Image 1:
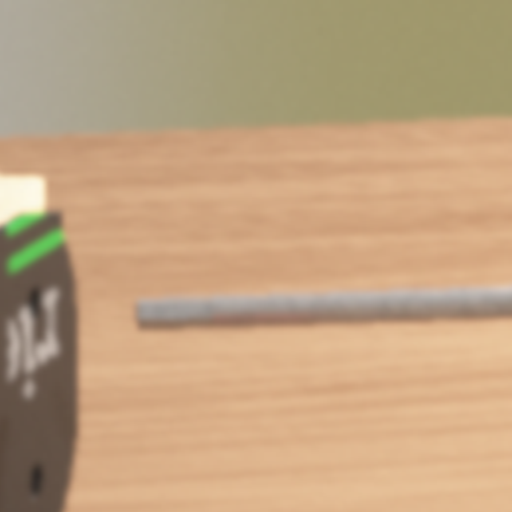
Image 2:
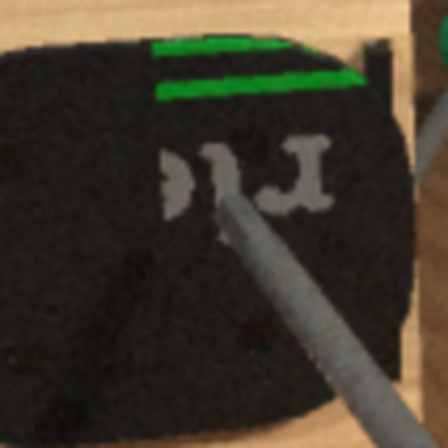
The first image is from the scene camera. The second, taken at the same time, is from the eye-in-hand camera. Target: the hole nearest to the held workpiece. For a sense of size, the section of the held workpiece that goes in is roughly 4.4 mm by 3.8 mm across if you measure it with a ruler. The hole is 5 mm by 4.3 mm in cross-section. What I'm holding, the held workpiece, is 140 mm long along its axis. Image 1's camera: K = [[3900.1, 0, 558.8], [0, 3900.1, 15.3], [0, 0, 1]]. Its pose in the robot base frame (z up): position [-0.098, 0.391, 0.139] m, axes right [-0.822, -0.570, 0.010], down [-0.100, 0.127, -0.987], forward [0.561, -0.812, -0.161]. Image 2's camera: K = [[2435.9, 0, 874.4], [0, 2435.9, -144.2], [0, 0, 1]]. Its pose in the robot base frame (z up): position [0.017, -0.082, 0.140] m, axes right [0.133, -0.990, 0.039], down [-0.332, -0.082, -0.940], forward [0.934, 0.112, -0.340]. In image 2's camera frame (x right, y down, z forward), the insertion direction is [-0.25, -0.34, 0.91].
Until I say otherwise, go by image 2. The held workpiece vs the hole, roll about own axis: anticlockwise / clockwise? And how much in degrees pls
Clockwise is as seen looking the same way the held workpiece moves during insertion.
Unclear from this view: somewhere between 5 degrees clockwise and 23 degrees anticlockwise. A closer look or another angle would help.
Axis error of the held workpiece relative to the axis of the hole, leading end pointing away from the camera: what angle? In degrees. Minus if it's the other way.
2
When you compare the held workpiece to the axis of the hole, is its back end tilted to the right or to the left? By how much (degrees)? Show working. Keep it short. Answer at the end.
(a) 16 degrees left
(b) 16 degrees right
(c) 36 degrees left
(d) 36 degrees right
Leading end at (232, 211)
30 mm back along its center line: (326, 338)
If it were straight, that would be at (236, 362)
The difference has a component of 91.7 px to the right
At about 11.01 px/mm, that's 91.7 / 11.01 = 8.3 mm
Its back end leans asin(8.3 / 30) = 16° that way, so its leading end points to the left
Final answer: b
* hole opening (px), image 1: (34, 303)
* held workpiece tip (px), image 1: (137, 315)
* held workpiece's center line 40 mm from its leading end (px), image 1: (439, 305)
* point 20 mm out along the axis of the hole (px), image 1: (177, 312)
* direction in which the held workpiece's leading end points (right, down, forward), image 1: [-1.00, 0.03, -0.06]
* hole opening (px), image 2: (248, 143)
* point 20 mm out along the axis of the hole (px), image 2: (252, 230)
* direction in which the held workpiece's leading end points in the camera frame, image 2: [-0.51, -0.28, 0.81]
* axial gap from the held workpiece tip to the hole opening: 15.0 mm
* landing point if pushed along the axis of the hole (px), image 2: (230, 146)
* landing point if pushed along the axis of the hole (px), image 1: (29, 308)
